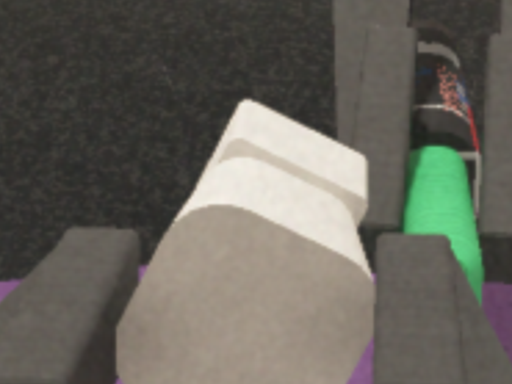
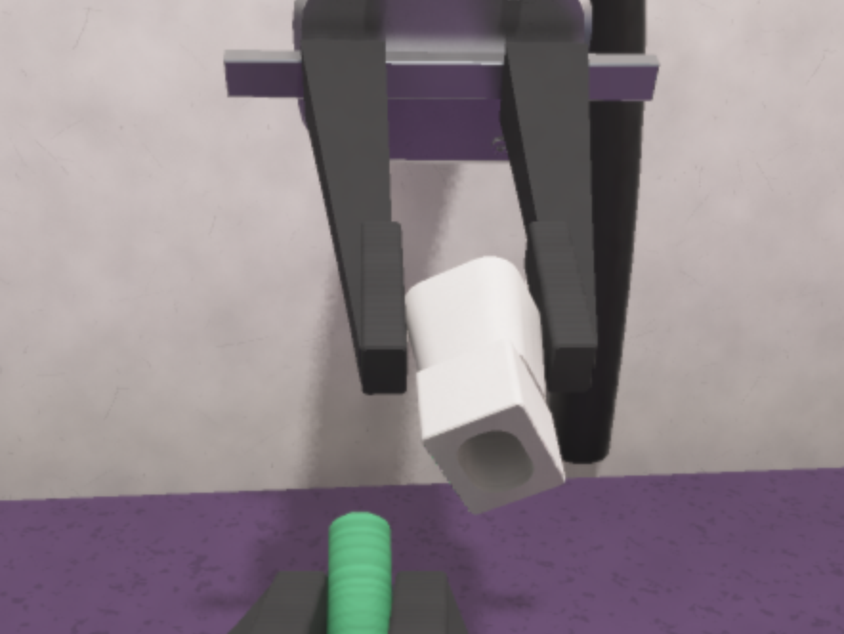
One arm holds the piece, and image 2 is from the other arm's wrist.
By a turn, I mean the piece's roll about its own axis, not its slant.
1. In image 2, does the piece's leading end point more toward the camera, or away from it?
Toward

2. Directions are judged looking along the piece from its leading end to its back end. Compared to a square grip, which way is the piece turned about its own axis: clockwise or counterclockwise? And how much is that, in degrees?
27° counterclockwise

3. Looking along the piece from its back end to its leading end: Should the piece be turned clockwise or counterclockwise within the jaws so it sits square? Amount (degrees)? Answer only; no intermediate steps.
27° counterclockwise

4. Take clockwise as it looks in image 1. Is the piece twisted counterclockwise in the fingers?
No

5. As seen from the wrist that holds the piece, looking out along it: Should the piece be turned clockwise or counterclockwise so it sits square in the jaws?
Counterclockwise

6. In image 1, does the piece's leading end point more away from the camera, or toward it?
Away
